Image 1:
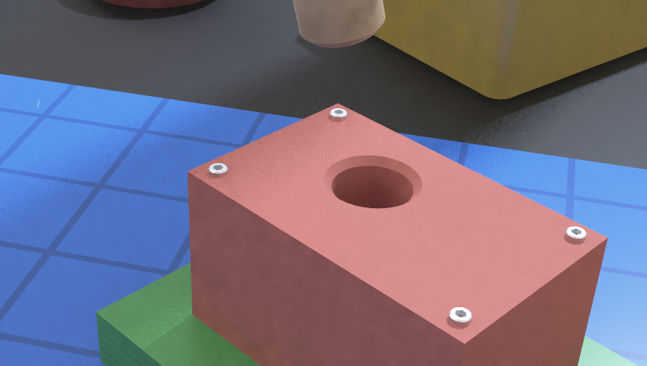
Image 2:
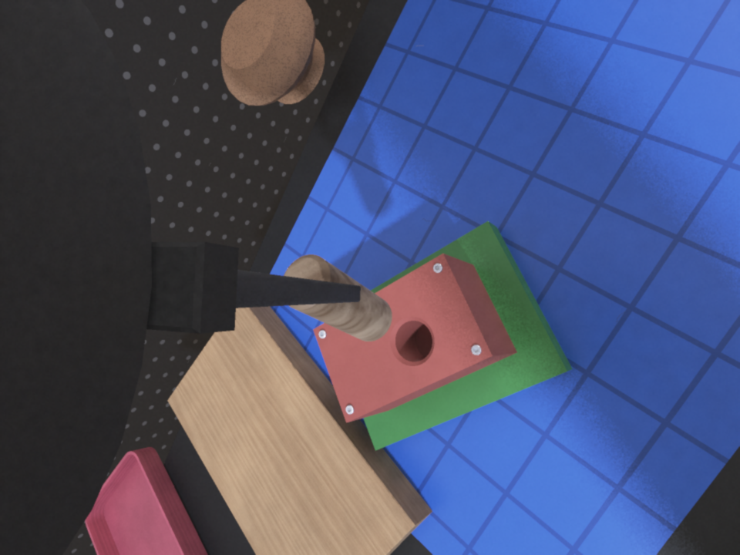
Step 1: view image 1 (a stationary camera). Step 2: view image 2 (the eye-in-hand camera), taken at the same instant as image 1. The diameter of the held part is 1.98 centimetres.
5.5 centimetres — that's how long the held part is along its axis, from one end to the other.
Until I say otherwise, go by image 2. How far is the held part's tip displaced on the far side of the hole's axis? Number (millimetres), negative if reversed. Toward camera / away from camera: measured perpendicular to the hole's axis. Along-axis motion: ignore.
-1.4

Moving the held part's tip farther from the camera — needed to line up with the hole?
Yes

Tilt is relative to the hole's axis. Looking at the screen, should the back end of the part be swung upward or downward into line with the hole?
downward

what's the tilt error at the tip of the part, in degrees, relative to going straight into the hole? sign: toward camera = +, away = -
-4°

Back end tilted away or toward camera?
toward

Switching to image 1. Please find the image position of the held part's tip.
(343, 31)

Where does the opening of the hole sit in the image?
(373, 180)

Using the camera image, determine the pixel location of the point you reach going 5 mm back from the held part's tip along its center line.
(340, 11)

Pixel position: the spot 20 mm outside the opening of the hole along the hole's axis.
(378, 111)

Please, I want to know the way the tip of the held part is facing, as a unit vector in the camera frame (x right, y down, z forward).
[0.19, 0.82, 0.55]

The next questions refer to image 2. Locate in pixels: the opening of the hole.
(411, 341)

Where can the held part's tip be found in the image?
(372, 319)

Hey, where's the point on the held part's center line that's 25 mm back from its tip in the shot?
(344, 304)

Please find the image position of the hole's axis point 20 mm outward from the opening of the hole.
(393, 341)

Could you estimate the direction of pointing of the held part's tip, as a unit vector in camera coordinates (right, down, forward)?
[0.44, 0.32, 0.84]

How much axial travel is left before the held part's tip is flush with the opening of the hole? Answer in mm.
41.5 mm

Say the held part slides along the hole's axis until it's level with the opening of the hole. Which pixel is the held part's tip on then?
(414, 321)

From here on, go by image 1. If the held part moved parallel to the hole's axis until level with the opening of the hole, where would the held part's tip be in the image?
(335, 183)

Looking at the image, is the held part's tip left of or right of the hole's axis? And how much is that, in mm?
Left, 9.5 mm

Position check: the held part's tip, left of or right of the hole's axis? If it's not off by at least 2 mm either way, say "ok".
Left
